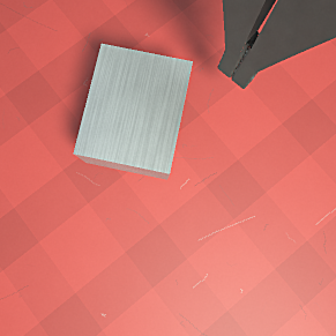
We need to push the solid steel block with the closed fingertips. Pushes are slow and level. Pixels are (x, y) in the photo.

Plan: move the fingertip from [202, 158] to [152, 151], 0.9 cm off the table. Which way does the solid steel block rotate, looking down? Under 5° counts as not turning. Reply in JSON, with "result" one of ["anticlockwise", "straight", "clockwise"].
{"result": "clockwise"}

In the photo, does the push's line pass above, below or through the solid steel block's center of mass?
Below it

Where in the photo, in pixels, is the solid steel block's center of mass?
[136, 115]

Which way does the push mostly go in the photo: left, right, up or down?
left
